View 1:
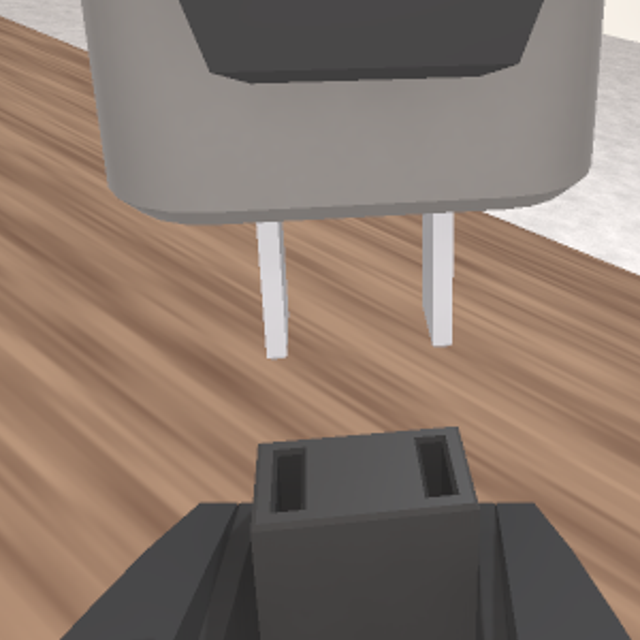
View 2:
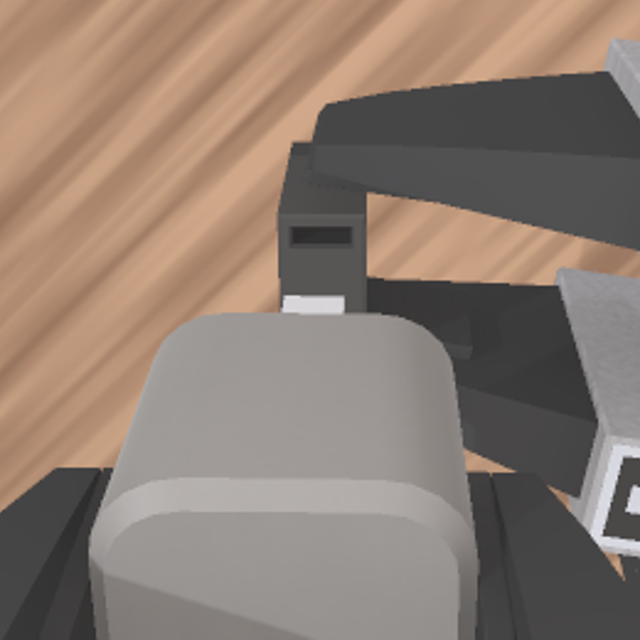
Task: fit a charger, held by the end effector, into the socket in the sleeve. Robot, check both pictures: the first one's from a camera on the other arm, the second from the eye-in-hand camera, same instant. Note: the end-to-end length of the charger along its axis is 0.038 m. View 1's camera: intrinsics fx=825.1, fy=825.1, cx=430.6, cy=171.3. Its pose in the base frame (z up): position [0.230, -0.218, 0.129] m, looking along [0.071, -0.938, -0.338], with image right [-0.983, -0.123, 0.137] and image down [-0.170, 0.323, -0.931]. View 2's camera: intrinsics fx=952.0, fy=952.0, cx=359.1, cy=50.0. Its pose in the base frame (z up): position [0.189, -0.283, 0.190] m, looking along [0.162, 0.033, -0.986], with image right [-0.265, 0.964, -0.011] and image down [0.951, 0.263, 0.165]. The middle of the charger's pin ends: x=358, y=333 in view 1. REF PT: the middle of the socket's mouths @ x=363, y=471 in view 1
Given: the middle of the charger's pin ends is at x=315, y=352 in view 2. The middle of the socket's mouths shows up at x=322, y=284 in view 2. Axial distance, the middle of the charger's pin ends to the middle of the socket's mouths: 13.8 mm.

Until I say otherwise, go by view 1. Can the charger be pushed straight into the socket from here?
Yes. It's lined up and straight, so guide it straight in.
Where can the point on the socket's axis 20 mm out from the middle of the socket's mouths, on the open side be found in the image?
x=356, y=265
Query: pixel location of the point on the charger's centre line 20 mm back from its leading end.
x=350, y=93
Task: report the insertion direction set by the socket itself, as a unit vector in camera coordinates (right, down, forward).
[0.00, 0.93, 0.36]
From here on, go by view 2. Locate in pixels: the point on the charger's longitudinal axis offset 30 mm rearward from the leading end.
x=293, y=581
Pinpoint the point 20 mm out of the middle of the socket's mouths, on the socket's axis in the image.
x=312, y=388
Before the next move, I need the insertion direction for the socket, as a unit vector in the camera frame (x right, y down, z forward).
[0.01, -0.29, 0.96]
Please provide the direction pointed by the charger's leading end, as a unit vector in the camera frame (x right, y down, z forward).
[0.01, -0.29, 0.96]
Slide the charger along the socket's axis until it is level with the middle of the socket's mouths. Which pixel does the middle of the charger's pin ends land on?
x=321, y=284
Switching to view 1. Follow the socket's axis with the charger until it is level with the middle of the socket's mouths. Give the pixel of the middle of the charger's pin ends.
x=362, y=471
